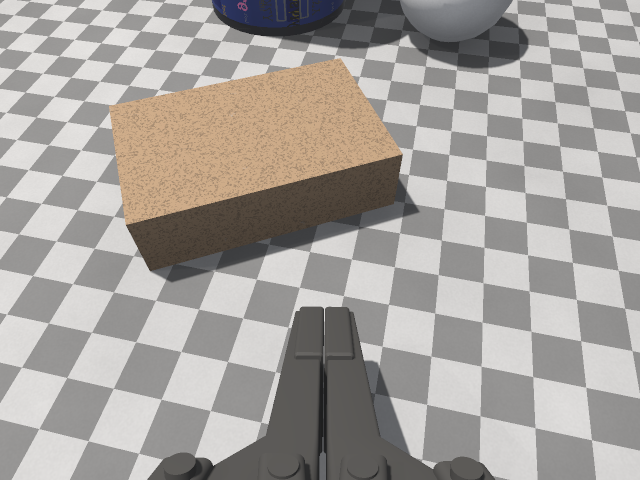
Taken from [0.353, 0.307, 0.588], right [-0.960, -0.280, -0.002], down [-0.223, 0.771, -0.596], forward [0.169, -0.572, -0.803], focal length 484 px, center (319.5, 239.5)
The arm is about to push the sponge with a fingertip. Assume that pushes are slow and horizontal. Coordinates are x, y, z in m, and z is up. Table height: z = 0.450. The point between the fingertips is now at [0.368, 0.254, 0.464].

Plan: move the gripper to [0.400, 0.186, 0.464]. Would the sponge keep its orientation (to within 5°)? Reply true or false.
false

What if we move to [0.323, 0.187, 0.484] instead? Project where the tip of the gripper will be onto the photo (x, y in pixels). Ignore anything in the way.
[526, 161]
